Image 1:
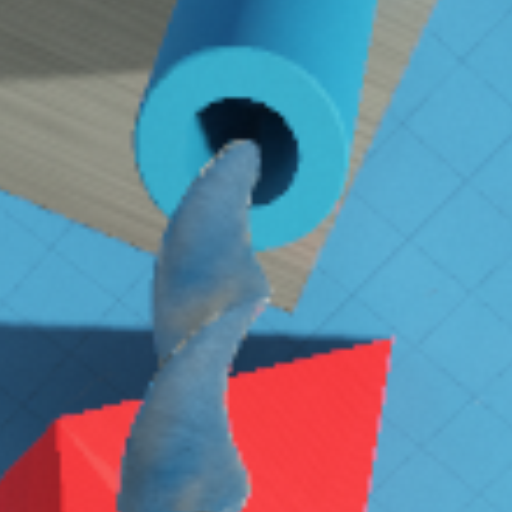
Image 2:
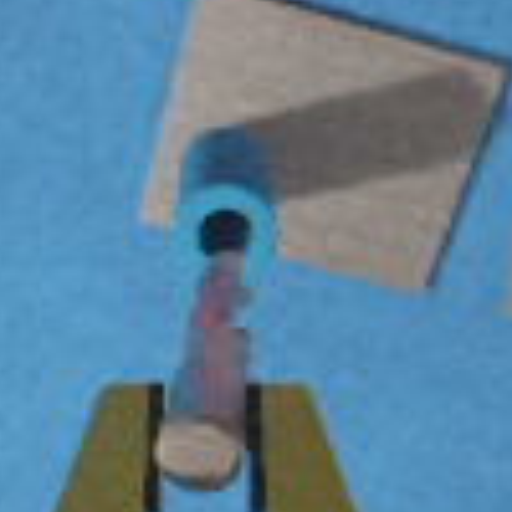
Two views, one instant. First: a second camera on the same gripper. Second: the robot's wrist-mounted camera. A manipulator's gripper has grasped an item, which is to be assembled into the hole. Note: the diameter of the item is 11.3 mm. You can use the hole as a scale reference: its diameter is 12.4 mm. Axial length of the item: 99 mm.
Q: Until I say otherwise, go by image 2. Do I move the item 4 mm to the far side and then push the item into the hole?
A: Not yet. That move goes the wrong way. Tilt the item's back end 2.6° right and 6.7° to the far side, pivoting on its leading end. Move the item 4 mm to the near side. Then push it straight in.
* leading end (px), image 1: (226, 184)
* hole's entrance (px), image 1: (240, 153)
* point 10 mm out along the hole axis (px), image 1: (229, 196)
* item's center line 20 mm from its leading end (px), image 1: (209, 304)
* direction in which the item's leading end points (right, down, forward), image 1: [0.02, -0.74, 0.67]
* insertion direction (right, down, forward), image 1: [0.05, -0.65, 0.75]
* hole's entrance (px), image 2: (225, 236)
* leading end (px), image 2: (227, 274)
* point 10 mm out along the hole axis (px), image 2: (226, 251)
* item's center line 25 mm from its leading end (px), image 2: (222, 306)
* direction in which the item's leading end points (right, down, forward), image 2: [0.05, -0.34, 0.94]
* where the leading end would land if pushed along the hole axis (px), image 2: (226, 251)
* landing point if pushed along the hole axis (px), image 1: (243, 122)
